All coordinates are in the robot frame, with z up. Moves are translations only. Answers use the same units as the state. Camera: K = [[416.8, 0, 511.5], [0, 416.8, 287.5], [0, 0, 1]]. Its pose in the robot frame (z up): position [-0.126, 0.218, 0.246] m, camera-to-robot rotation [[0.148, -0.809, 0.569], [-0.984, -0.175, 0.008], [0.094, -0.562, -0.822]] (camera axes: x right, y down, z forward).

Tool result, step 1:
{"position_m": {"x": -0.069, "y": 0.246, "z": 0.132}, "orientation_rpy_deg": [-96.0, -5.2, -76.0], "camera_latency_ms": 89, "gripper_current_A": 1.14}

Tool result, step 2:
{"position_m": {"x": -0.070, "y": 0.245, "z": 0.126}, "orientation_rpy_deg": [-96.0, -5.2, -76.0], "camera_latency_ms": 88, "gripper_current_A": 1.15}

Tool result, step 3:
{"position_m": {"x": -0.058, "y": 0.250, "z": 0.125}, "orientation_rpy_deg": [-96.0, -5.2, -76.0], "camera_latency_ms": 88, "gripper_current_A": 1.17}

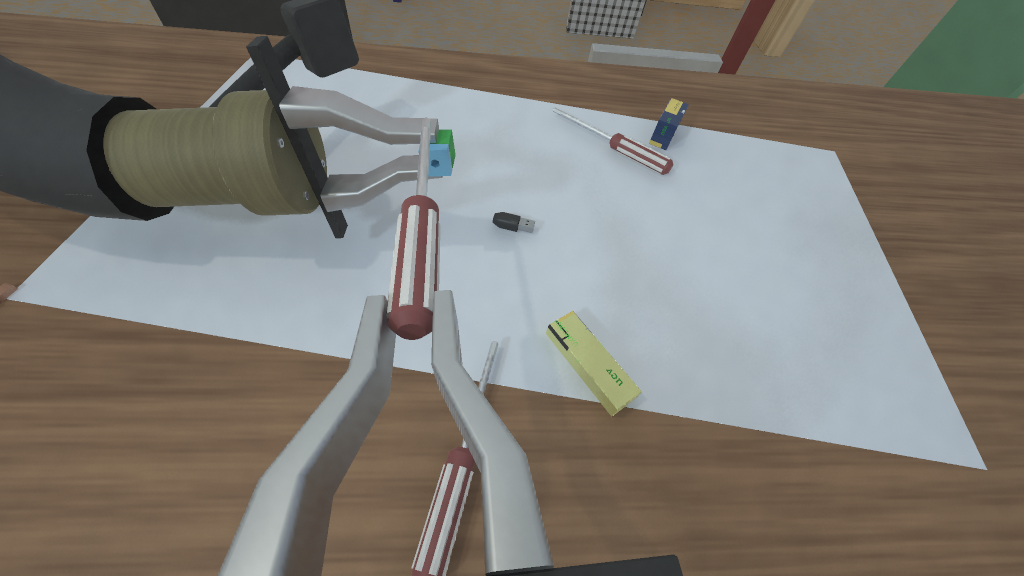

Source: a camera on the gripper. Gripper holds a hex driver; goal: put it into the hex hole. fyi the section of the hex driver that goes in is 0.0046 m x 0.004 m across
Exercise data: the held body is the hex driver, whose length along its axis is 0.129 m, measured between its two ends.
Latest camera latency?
88 ms

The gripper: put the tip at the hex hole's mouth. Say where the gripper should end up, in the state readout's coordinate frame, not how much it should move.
{"x": -0.057, "y": 0.247, "z": 0.098}
